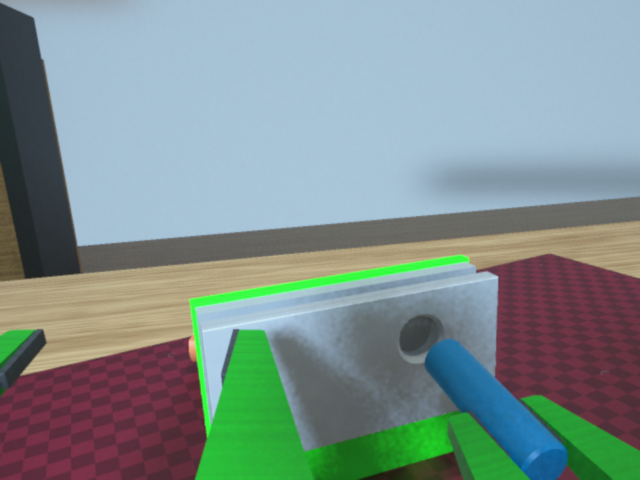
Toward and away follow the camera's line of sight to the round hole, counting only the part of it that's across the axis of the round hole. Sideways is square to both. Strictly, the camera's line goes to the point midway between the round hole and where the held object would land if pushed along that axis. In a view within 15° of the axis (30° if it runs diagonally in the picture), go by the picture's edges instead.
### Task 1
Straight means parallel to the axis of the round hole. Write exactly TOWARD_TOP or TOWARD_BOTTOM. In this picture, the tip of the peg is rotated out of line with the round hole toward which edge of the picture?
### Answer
TOWARD_TOP
